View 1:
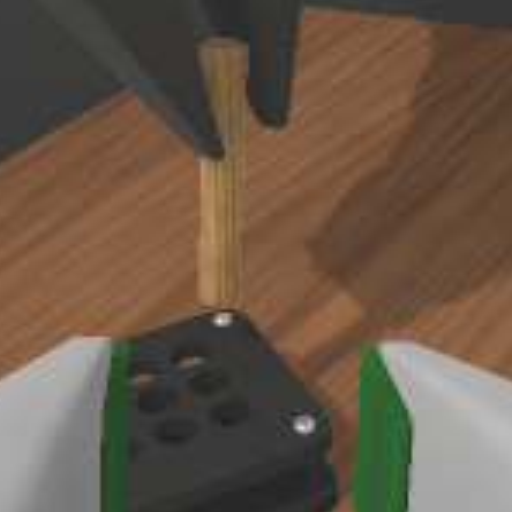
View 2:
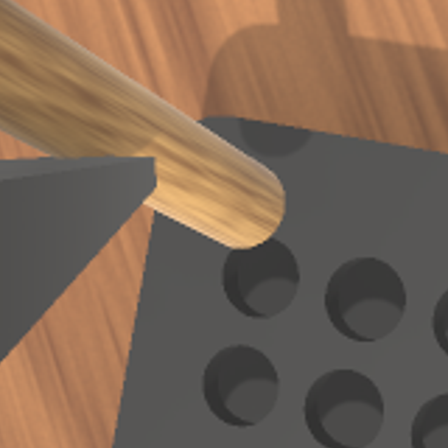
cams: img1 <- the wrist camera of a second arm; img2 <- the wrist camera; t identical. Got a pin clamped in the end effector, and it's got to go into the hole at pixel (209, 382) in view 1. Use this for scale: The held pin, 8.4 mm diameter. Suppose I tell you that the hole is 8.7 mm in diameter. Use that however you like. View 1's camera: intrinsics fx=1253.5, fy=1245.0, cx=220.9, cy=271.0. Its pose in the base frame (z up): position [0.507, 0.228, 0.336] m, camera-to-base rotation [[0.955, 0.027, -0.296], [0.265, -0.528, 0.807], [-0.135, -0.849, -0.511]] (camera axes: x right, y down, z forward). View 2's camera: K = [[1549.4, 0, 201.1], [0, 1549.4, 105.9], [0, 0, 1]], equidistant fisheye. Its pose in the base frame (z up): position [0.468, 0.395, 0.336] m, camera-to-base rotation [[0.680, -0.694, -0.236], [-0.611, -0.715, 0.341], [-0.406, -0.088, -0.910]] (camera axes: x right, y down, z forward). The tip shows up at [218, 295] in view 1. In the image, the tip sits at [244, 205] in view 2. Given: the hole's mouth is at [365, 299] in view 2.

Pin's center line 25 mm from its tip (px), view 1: [221, 185]
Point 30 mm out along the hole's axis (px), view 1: [188, 259]
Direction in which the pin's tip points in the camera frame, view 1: [-0.02, 0.91, 0.42]
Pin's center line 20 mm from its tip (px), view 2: [155, 154]
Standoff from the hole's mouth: 13.5 mm
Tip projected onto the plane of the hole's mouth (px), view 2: [293, 209]
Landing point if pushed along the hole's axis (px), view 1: [227, 348]
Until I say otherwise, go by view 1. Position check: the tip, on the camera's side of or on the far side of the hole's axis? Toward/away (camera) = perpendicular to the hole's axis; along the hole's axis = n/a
Far side
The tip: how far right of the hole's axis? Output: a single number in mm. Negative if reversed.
+4.8
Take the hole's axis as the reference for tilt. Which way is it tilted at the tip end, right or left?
left
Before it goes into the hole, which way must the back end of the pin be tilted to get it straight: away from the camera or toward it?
The back end must be tilted 5.2° toward the camera.
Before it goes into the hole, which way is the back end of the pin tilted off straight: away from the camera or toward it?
The back end is tilted 5.2° away from the camera.
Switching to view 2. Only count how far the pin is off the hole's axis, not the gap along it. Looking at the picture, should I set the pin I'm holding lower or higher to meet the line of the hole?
lower
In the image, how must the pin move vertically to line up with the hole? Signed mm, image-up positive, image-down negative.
-9.4 mm
